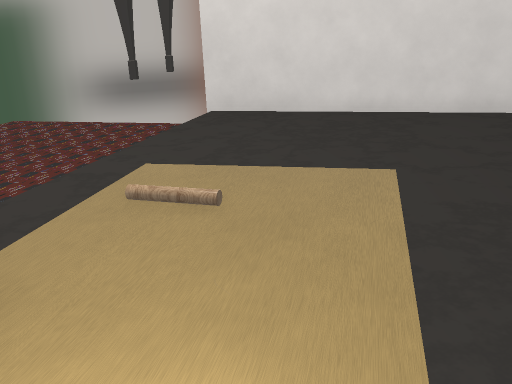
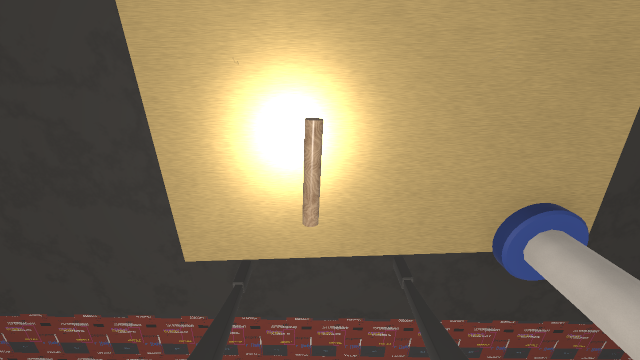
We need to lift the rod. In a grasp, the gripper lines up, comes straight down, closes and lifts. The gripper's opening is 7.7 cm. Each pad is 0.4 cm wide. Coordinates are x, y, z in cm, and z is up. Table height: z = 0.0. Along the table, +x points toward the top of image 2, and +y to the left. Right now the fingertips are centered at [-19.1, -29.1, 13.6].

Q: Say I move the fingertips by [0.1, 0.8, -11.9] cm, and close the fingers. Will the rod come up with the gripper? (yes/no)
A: no
